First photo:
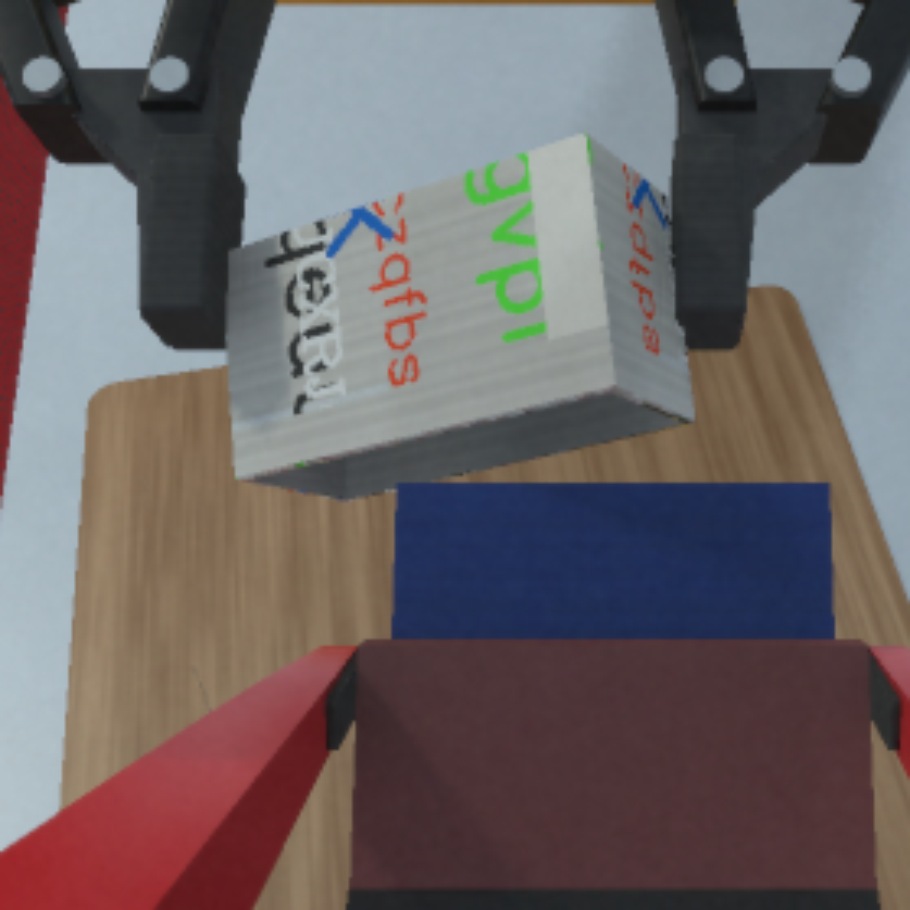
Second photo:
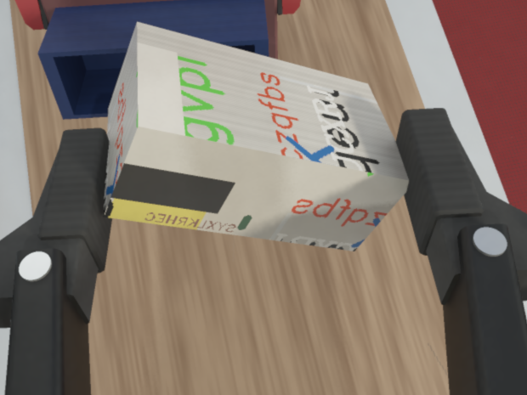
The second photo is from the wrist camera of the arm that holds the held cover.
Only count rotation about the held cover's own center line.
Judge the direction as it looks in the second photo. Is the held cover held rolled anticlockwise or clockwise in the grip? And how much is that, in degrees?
Clockwise, 26 deg

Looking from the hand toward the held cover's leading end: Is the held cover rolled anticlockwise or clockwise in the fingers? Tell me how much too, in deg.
Clockwise, 26 deg
